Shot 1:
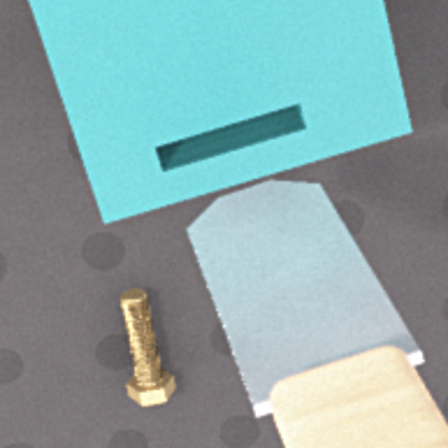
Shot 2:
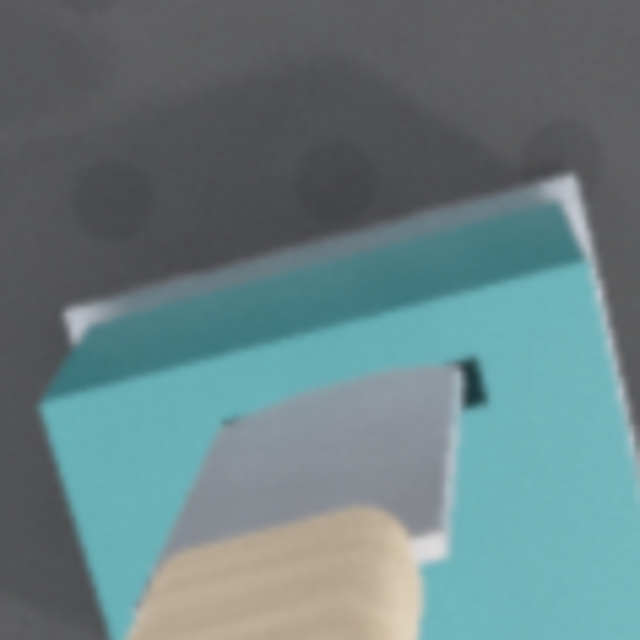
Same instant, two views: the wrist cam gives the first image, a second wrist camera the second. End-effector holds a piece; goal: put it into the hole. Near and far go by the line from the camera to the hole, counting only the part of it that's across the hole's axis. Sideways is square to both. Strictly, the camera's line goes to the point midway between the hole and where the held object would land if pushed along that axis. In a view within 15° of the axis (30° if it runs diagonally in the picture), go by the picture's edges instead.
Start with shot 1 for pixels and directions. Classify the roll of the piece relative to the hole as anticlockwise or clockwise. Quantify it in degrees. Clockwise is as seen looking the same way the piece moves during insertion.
anticlockwise, 1 deg

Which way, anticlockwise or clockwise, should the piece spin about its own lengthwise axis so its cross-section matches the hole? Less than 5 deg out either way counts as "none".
none

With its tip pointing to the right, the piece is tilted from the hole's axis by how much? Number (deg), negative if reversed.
-3

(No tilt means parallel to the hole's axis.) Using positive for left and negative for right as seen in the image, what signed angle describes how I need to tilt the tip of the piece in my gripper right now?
-3°

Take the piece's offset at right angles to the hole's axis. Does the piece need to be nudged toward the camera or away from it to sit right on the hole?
Toward it

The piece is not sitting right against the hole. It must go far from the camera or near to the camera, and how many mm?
Near to the camera, by 5.3 mm.
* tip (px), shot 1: (244, 191)
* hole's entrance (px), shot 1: (230, 138)
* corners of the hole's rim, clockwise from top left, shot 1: (154, 147), (300, 103), (306, 129), (162, 172)
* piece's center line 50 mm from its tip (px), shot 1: (315, 336)
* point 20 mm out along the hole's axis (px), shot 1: (247, 185)
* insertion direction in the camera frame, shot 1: [-0.01, -0.46, 0.89]
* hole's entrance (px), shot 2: (355, 412)
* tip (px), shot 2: (344, 385)
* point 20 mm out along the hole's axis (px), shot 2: (352, 460)
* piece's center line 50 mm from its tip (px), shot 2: (302, 533)
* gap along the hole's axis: 11.1 mm
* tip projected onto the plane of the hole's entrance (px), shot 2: (346, 362)
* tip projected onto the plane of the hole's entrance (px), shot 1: (235, 164)

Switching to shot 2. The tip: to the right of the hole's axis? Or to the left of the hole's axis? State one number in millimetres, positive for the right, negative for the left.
-1.0

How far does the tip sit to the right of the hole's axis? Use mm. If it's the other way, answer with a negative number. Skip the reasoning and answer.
-1.0
